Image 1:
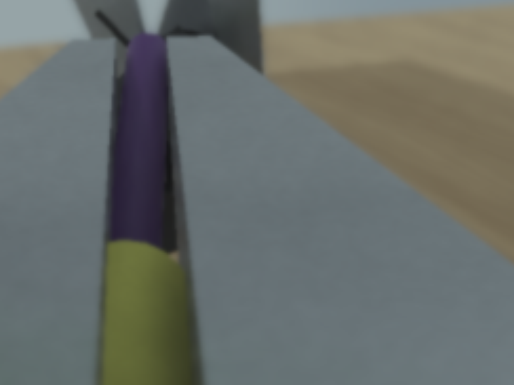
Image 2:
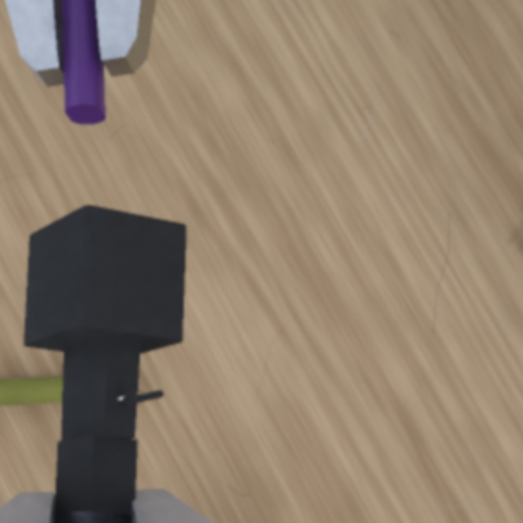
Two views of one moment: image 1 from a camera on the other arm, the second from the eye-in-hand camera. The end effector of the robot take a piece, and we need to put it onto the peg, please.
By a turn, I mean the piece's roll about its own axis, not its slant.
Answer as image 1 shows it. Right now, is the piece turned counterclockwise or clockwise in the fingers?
counterclockwise

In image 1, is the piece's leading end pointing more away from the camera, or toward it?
toward

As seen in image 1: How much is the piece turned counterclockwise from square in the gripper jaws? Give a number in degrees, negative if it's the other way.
+27.8

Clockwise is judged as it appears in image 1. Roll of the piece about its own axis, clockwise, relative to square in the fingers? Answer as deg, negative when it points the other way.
-27.8

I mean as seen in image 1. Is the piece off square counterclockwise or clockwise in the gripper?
counterclockwise
